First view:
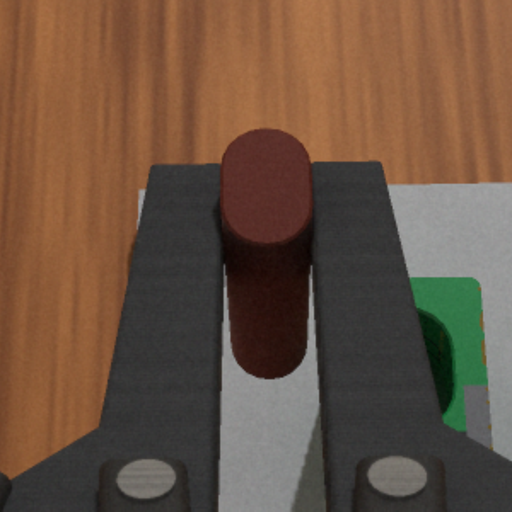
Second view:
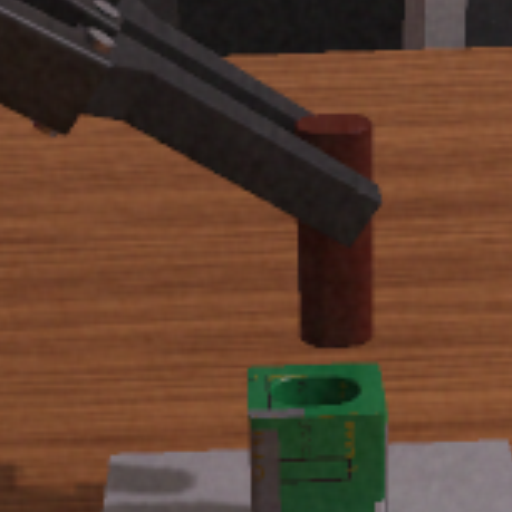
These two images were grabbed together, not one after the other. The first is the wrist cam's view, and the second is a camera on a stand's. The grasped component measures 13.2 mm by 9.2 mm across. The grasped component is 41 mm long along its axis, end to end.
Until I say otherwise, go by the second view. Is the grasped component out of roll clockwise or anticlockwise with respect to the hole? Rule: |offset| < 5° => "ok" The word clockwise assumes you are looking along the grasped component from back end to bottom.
ok

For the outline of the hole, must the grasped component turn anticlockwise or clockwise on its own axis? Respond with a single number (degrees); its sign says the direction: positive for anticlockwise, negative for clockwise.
-0.8

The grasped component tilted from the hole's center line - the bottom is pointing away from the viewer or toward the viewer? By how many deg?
away, 2.2°

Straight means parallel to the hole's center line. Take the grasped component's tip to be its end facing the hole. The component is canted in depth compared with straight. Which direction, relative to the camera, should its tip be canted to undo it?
Toward the camera

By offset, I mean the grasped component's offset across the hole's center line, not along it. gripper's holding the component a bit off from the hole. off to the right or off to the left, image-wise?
to the right

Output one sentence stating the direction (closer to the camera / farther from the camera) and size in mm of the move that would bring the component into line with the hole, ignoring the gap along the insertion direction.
Move it 16.6 mm closer to the camera.

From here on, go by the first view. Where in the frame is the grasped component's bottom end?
(268, 327)

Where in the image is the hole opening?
(406, 367)

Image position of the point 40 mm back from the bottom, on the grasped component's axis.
(266, 188)

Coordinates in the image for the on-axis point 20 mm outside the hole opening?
(411, 307)

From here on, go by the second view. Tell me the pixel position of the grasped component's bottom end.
(336, 336)

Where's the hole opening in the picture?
(315, 389)

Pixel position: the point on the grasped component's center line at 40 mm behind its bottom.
(333, 126)

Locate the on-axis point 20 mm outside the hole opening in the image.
(313, 282)

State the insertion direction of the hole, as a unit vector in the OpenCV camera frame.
[0.02, 0.92, 0.38]

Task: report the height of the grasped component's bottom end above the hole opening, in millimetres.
2.0 mm

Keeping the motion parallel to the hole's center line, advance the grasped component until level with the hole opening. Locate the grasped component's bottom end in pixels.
(336, 346)

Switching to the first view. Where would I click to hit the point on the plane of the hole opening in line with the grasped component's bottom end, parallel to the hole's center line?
(269, 333)
